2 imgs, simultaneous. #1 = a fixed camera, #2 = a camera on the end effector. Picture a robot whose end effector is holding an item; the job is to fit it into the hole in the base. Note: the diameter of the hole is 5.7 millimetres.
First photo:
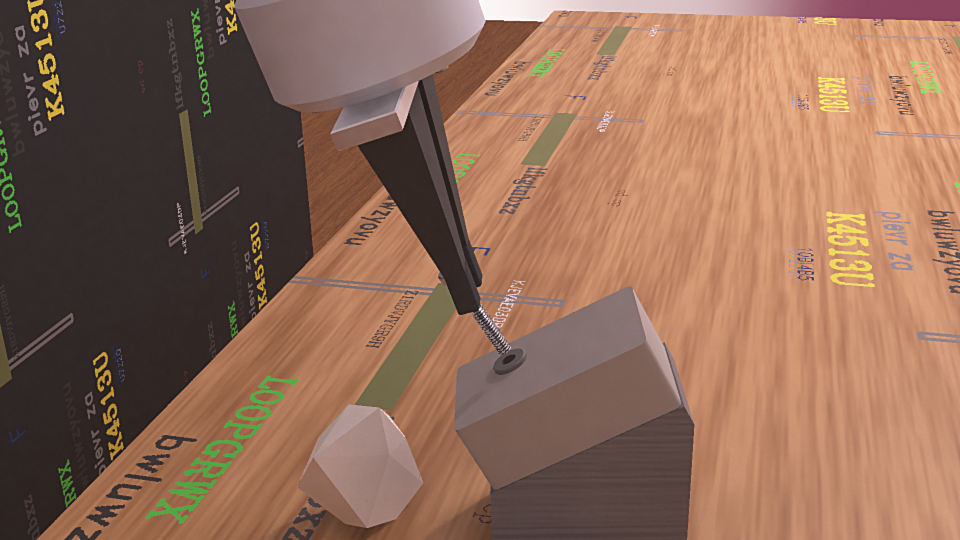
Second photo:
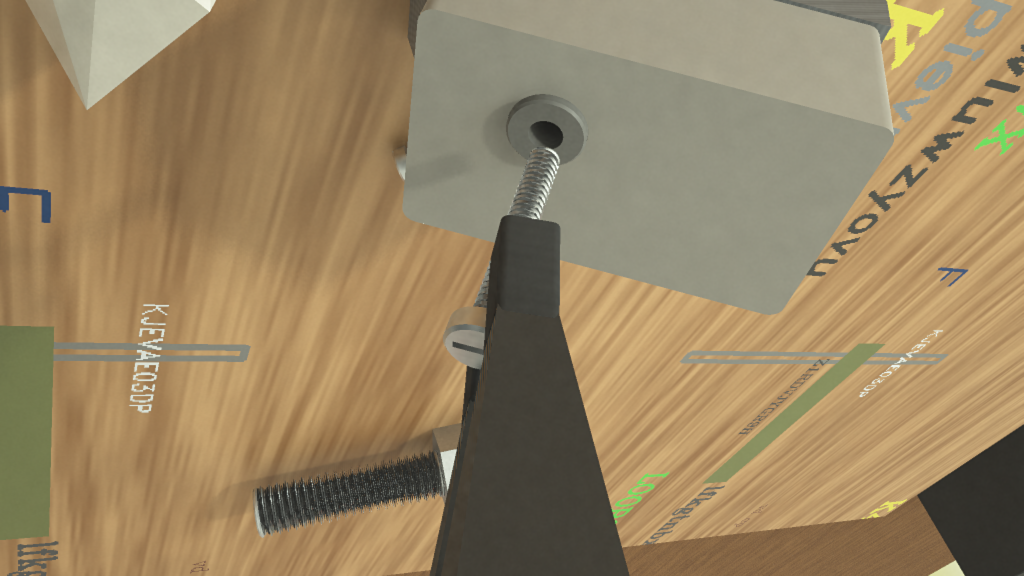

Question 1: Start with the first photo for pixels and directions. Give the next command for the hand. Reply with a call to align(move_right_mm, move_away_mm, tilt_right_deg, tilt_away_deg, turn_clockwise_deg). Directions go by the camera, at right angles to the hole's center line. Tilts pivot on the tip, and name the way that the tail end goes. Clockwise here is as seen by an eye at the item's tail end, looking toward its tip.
align(-0.6, 1.2, 3, 2, 0)

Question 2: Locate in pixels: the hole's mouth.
(508, 359)

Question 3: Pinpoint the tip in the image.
(505, 350)

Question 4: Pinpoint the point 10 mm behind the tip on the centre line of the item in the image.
(490, 329)

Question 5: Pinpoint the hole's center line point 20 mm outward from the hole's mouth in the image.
(481, 315)

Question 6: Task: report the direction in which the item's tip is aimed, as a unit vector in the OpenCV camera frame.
[0.52, 0.77, 0.38]

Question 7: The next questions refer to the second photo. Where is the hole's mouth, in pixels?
(545, 135)

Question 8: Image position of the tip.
(545, 157)

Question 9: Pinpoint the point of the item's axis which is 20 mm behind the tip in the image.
(512, 250)

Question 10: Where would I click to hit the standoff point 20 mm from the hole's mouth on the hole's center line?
(520, 222)

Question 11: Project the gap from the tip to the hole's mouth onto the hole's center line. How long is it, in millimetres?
4 mm

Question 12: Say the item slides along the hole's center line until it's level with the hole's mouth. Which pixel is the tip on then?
(549, 141)

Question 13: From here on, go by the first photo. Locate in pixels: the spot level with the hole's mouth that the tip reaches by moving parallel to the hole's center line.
(510, 359)

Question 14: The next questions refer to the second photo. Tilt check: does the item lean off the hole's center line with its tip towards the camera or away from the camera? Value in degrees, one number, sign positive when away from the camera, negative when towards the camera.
-2

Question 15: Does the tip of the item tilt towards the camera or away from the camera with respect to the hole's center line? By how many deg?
2° towards
